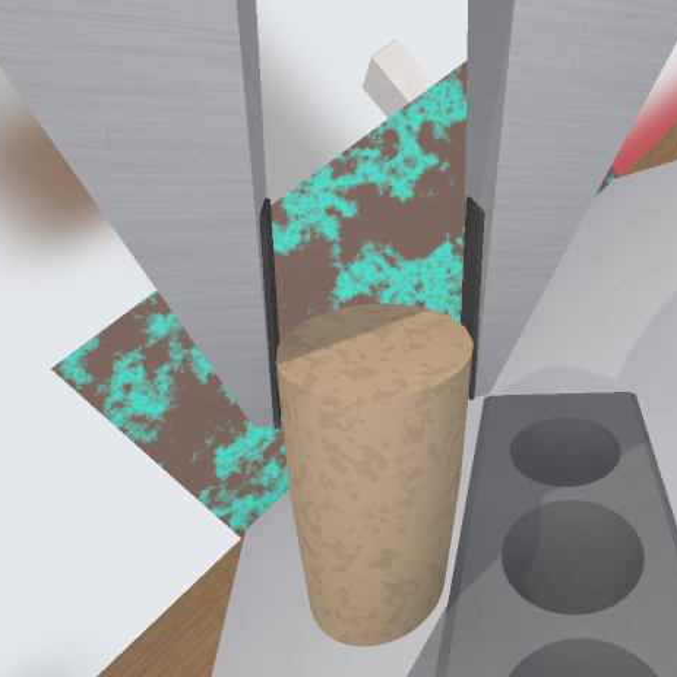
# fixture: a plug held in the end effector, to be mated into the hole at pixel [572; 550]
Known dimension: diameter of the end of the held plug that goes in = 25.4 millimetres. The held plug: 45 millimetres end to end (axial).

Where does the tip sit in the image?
[379, 581]

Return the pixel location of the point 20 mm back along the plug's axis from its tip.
[379, 484]

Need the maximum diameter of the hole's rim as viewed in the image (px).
143

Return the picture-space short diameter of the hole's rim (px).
114

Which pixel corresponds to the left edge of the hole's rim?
[501, 561]

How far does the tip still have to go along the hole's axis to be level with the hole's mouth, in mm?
3 mm

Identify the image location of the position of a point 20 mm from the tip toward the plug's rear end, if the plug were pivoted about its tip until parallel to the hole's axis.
[367, 479]

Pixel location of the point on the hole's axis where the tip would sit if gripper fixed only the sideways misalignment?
[572, 538]

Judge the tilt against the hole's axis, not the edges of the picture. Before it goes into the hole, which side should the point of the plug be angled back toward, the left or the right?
It should be angled back toward the right.

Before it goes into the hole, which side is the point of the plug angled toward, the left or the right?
It's angled toward the left.

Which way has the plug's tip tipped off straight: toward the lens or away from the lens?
Away from the lens, by 4°.

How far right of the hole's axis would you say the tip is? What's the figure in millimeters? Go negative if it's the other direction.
-34

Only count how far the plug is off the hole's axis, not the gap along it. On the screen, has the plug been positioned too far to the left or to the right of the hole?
It has been positioned too far to the left.

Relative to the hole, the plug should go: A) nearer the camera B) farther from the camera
B

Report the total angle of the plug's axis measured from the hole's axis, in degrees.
7
